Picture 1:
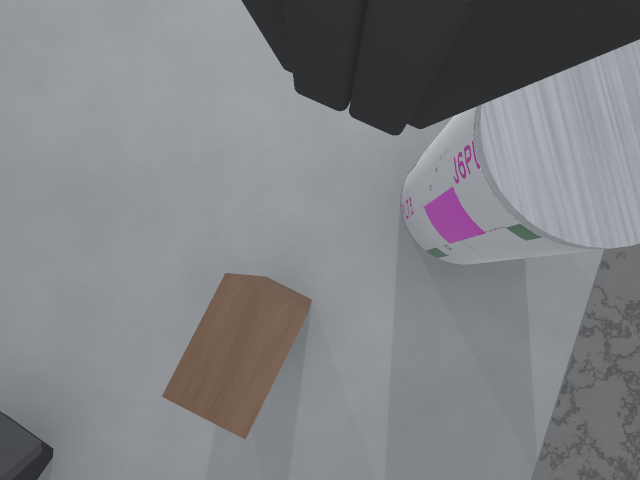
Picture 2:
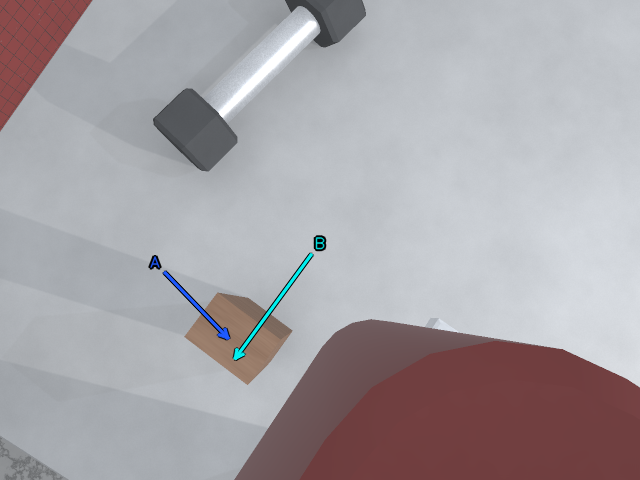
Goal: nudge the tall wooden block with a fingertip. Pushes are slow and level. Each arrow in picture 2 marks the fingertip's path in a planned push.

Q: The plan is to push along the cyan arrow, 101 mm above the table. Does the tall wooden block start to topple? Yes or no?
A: Yes
